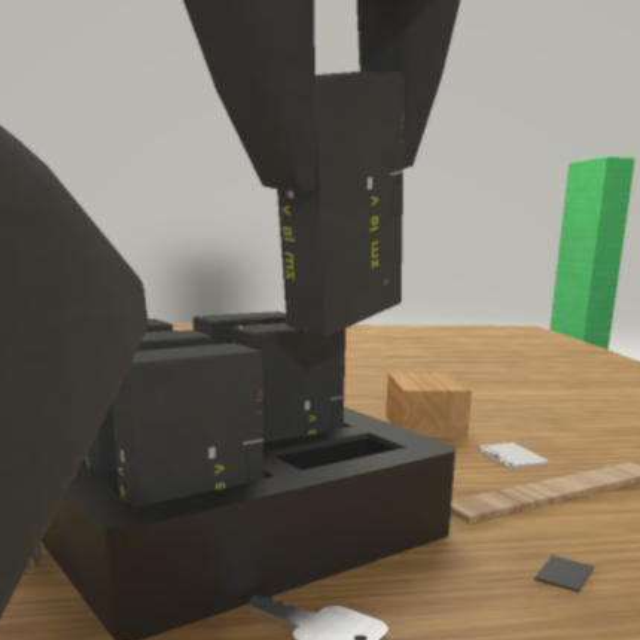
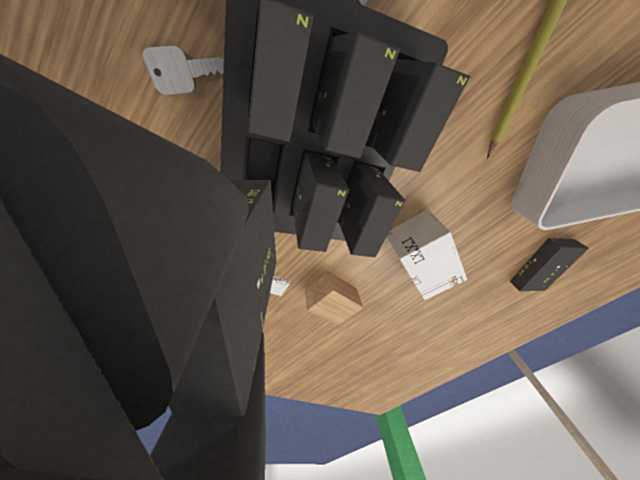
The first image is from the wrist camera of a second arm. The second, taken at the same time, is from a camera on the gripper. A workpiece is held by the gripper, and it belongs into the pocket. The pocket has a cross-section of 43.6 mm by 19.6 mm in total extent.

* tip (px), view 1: [346, 315]
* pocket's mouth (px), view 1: [338, 449]
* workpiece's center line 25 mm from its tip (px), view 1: [344, 241]
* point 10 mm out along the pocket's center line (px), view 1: [338, 423]
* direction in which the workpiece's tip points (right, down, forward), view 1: [0.02, 0.87, 0.50]
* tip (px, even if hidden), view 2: [255, 223]
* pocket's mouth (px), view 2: [261, 178]
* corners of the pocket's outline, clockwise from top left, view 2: [248, 139], [283, 147], [272, 211], [242, 206]
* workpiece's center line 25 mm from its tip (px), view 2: [243, 249]
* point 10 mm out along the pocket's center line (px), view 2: [261, 185]
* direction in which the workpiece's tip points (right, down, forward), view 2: [-0.05, -0.44, 0.90]
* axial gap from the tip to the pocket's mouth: 48.2 mm
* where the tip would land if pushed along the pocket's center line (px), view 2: [260, 180]
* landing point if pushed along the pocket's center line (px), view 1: [342, 449]

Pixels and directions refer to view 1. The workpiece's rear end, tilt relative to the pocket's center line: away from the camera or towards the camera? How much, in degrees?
13° towards

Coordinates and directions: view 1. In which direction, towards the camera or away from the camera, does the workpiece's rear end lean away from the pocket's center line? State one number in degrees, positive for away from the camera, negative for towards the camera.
-13

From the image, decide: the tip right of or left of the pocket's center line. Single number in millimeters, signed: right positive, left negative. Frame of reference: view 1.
1.6

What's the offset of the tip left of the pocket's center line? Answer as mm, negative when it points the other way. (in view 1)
-1.6

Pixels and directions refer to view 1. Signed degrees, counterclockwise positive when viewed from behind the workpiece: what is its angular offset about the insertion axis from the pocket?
+13

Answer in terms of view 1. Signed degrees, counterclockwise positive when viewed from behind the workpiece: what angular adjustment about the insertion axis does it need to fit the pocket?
-13

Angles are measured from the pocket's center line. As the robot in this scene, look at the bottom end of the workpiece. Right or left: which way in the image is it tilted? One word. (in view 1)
right

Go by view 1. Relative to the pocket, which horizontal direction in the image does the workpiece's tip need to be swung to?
Left

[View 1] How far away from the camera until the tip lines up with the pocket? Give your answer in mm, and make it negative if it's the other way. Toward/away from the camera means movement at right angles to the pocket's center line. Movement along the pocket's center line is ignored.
-0.2
